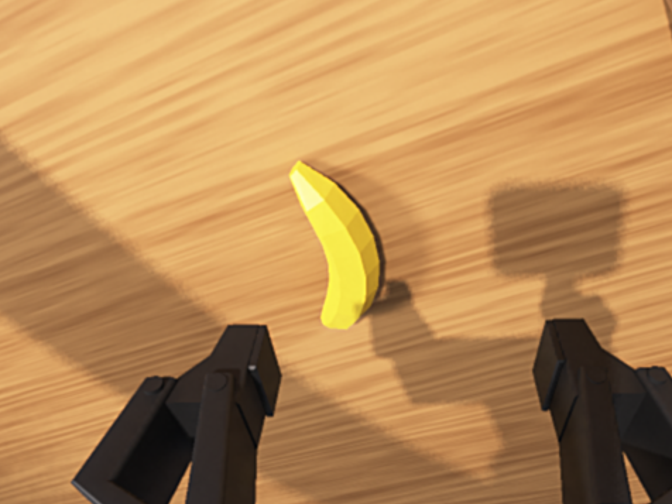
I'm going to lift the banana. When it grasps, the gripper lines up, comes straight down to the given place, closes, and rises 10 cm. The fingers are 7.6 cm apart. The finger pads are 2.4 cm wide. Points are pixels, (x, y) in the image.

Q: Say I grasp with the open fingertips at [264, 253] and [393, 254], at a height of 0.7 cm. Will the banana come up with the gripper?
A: Yes
